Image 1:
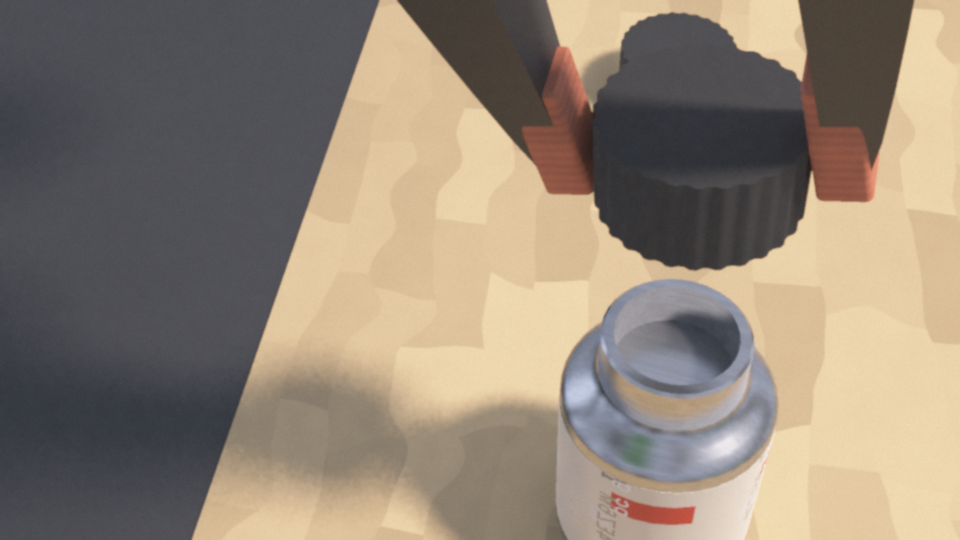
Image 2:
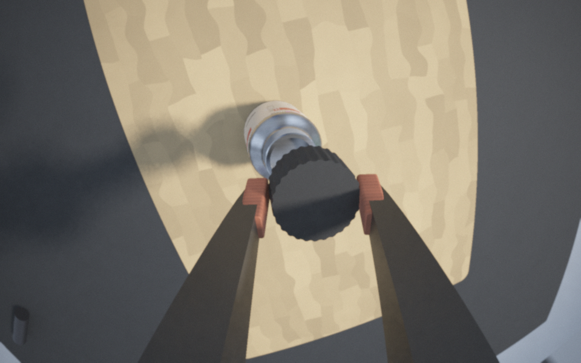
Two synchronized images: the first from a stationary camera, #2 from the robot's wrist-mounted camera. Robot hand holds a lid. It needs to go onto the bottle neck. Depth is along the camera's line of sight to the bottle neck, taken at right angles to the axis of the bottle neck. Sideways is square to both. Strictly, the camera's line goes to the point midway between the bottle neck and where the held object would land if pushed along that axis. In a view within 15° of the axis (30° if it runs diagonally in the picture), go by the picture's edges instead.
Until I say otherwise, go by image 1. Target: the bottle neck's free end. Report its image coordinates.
(677, 334)
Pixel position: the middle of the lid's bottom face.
(698, 193)
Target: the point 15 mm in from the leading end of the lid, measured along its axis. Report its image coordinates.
(702, 133)
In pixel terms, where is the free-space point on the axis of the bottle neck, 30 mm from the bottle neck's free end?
(691, 238)
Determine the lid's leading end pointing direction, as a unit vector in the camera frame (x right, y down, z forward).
[0.08, 0.67, 0.73]
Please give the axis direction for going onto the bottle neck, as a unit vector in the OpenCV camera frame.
[0.03, 0.67, 0.75]
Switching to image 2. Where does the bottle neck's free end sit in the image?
(292, 159)
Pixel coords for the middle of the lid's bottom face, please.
(308, 184)
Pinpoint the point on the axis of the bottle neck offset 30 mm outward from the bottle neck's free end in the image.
(303, 178)
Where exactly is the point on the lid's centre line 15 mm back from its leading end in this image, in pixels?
(315, 198)
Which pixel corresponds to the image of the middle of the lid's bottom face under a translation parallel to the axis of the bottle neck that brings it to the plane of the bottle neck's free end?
(292, 157)
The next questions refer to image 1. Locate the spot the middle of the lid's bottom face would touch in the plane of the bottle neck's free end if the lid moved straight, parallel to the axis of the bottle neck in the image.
(678, 329)
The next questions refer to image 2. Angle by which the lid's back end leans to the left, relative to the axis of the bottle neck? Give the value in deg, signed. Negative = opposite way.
3
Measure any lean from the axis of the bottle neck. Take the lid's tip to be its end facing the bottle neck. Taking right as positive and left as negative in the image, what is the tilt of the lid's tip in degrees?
3°
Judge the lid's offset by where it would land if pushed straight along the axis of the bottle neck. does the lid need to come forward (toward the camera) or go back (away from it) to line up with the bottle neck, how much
back, 1 mm
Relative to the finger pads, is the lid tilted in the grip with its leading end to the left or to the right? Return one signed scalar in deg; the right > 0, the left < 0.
-11
